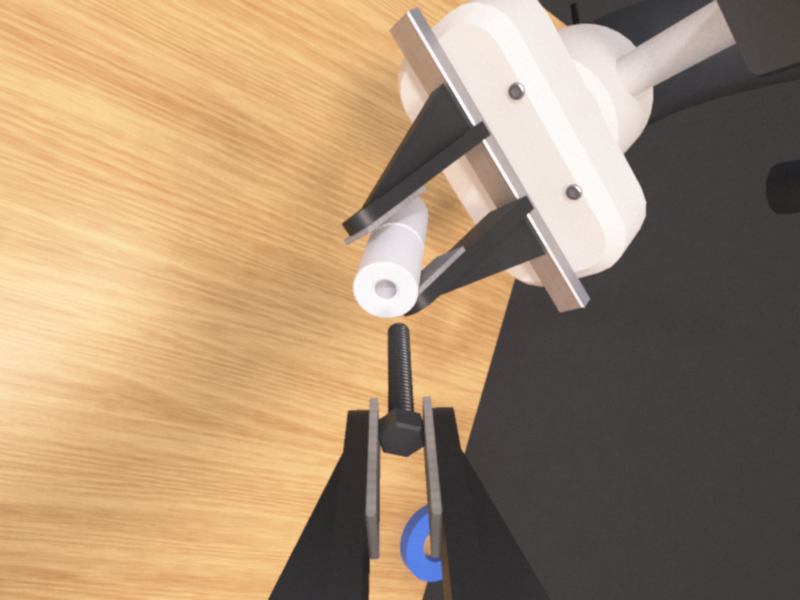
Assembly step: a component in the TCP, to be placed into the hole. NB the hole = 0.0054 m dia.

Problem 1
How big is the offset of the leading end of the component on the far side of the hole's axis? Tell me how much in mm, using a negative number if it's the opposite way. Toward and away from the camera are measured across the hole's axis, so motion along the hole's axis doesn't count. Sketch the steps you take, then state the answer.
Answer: Tip at (398, 330), hole at (385, 291)
Gap along the axis ≈ 10.5 mm
Pushed straight in, it lands at (403, 305)
Its miss has a component of 9.8 px further from the camera
Scale that way ≈ 3.56 px/mm
Offset = 9.8 / 3.56 = 2.8 mm
Answer: 2.8
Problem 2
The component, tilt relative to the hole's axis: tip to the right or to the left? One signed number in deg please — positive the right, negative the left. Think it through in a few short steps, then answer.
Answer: Tip at (398, 330)
30 mm back along its center line: (401, 432)
If it were straight, that would be at (381, 430)
The difference has a component of 20.7 px to the right
At about 5.7 px/mm, that's 20.7 / 5.7 = 3.6 mm
Its rear end leans asin(3.6 / 30) = 7° that way, so its tip points to the left
Answer: -7
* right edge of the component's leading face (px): (409, 332)
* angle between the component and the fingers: 0°
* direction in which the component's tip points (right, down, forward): [-0.02, -0.55, 0.84]
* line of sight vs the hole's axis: 32°
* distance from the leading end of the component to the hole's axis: 5.5 mm
